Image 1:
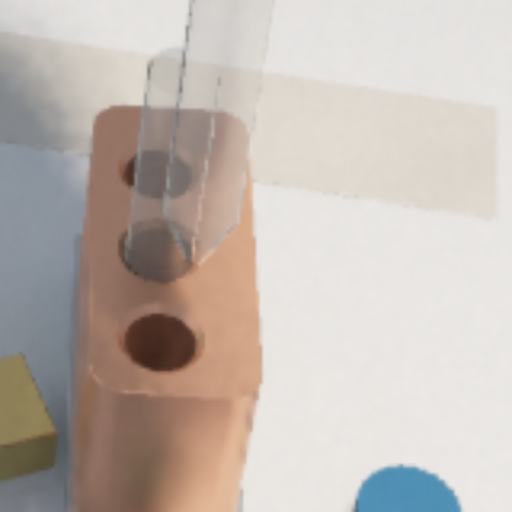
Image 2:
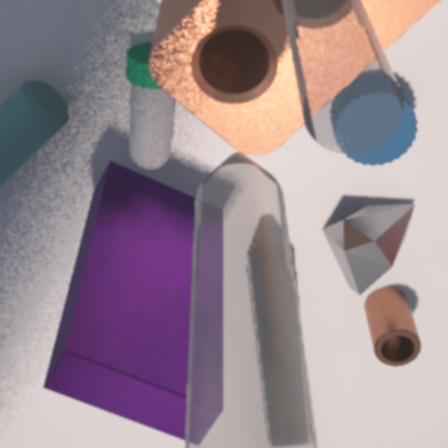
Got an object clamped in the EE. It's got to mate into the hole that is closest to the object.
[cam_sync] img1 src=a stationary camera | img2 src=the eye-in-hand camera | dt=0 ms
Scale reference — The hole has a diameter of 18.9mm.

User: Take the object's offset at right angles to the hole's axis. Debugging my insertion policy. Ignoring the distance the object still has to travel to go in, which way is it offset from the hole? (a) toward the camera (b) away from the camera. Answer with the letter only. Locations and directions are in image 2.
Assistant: b
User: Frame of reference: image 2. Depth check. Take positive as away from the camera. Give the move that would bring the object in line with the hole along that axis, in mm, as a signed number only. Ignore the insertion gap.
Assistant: -6.7
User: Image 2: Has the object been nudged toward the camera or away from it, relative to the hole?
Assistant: Away from it
